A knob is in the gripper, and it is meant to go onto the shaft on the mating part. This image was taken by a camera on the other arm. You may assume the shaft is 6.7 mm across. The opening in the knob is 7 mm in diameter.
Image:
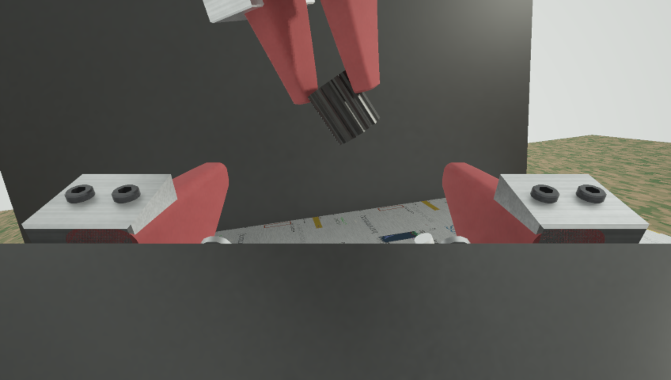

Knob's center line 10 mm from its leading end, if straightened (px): [348, 103]
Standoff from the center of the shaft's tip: 4.76 cm
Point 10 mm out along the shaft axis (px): [414, 216]
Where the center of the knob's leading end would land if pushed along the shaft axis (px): [404, 245]
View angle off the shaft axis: 59 degrees
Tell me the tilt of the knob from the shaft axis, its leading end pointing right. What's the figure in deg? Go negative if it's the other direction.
+11
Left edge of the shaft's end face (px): [414, 241]
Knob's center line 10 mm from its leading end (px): [343, 106]
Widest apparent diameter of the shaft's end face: 18 px
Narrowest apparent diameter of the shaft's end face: 9 px
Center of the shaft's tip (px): [423, 238]
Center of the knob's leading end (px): [359, 131]
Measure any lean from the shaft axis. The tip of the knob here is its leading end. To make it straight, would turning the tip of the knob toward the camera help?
No
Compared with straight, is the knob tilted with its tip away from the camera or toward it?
It's tilted with its tip toward the camera.
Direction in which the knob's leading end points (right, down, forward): [0.56, 0.80, 0.22]
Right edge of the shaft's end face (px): [431, 235]
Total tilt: 12 degrees
